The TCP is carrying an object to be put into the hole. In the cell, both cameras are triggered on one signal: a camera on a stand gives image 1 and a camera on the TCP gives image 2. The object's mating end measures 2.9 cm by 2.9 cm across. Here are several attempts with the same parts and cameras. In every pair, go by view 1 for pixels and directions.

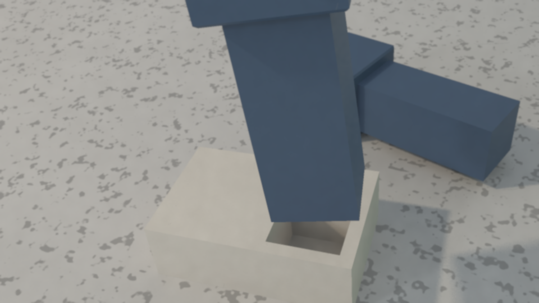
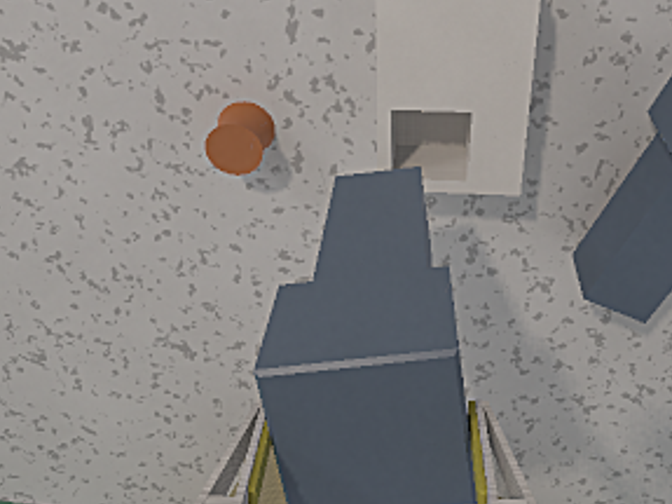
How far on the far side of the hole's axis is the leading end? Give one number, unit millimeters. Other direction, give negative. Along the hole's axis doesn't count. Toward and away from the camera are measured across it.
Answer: -17
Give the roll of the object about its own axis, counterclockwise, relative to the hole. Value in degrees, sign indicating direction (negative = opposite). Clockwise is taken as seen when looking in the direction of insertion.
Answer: 8
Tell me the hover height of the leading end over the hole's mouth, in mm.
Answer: 30

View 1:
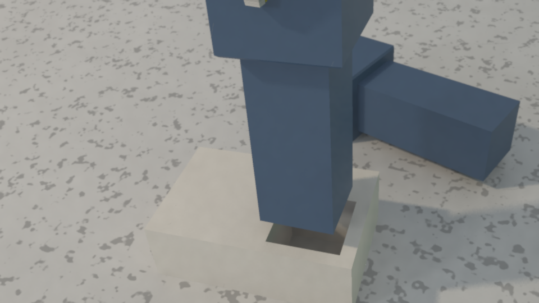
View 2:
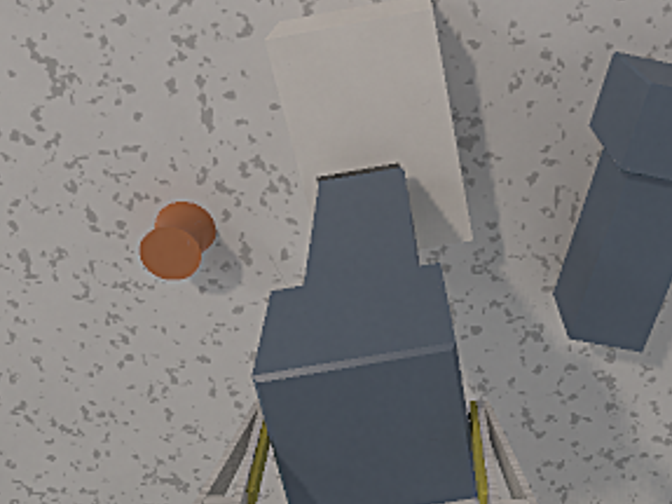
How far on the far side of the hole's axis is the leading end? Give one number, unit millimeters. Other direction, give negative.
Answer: 2
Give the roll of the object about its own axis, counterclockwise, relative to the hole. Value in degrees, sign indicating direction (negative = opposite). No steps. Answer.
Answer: -2
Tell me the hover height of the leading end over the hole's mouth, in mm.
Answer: 8

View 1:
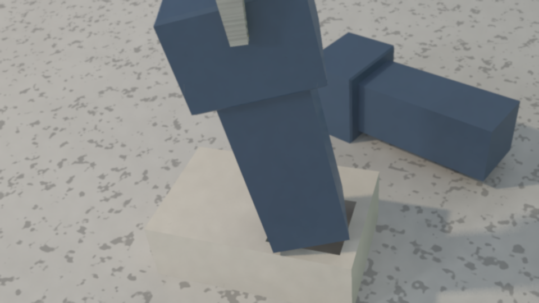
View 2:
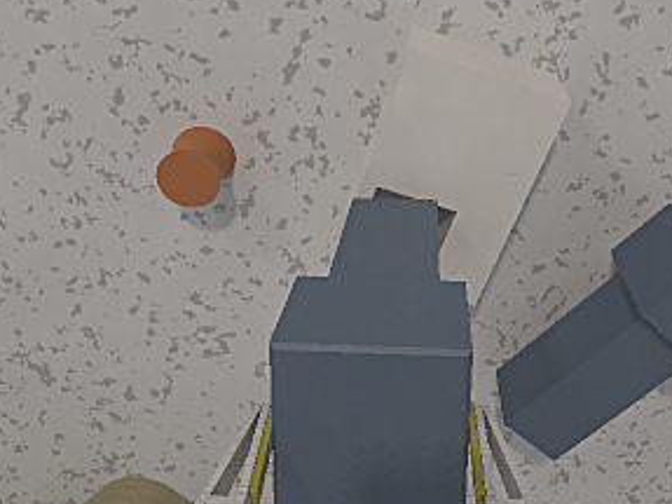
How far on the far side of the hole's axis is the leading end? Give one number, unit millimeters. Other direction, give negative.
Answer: -3
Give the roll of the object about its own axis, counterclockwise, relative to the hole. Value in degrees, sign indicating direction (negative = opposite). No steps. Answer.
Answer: 18
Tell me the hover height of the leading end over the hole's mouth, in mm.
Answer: 5

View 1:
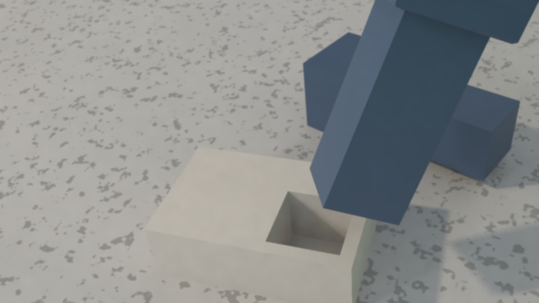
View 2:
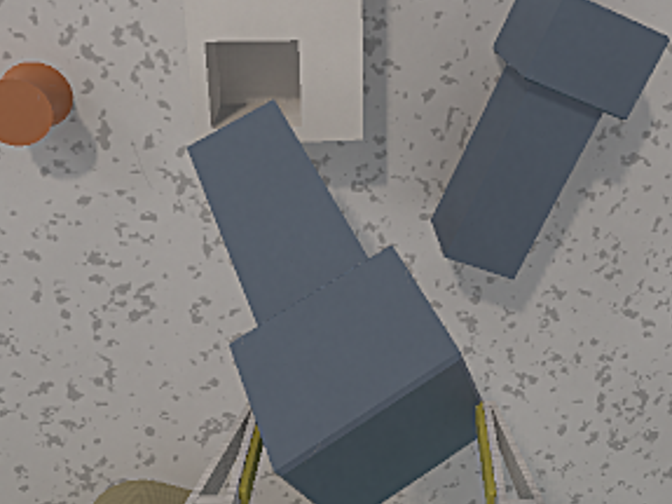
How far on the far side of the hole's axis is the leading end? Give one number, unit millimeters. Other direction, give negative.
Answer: -5
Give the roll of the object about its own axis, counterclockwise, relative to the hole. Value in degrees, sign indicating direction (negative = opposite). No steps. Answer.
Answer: 23
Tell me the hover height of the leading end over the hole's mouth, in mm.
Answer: 18
